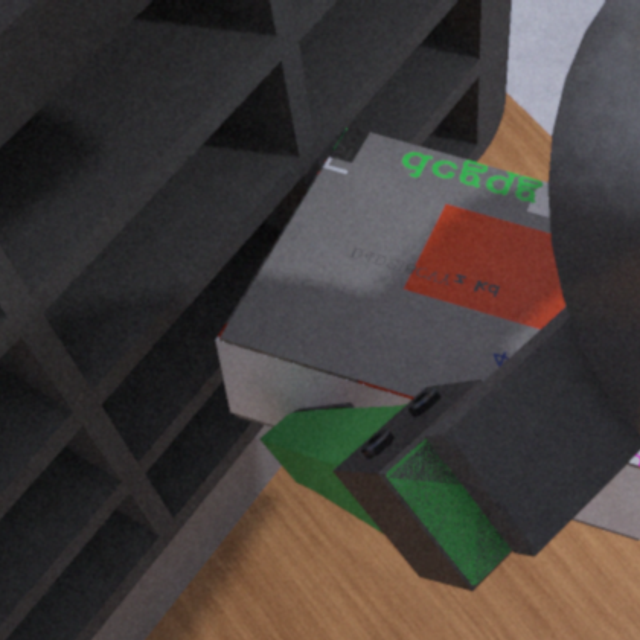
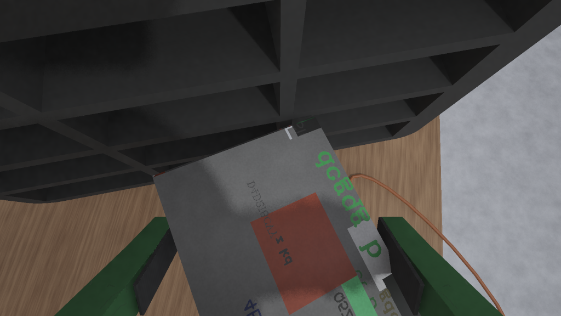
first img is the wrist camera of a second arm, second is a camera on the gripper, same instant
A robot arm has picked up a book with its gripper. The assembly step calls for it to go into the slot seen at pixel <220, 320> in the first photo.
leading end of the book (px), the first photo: [289, 266]
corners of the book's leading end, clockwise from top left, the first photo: [343, 130], [347, 208], [231, 410], [216, 338]
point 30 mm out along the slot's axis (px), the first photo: [333, 386]
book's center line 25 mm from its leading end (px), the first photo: [400, 298]
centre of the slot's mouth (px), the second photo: [207, 145]
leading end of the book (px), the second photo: [239, 153]
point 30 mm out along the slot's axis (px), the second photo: [215, 211]
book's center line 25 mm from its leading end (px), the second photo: [264, 208]
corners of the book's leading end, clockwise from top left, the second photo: [153, 175], [312, 116], [301, 137], [167, 189]
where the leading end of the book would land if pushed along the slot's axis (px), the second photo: [236, 132]
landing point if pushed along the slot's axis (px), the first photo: [253, 245]
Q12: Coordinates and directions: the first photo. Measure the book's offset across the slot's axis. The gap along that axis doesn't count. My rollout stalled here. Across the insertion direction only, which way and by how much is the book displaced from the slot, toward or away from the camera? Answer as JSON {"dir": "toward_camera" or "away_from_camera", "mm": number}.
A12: {"dir": "toward_camera", "mm": 2}
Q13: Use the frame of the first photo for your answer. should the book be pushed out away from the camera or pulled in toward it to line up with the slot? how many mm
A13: pushed out away from the camera, 2 mm
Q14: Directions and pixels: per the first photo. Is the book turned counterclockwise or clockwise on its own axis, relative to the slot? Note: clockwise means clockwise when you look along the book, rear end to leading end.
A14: clockwise
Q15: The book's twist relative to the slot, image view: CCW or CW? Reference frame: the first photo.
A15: CW
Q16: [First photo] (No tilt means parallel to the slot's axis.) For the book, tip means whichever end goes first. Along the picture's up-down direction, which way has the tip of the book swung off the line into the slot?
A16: Downward
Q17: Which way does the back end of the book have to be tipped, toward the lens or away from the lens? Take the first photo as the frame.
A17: Toward the lens
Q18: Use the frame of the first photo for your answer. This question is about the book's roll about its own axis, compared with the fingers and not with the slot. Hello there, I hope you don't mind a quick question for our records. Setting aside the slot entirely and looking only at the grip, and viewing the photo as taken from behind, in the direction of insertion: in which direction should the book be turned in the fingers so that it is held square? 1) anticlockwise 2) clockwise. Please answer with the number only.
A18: 1
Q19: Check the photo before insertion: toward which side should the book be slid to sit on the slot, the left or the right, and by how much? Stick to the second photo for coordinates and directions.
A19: The left, 13 mm
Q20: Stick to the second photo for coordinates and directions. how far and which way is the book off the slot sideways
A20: 13 mm right
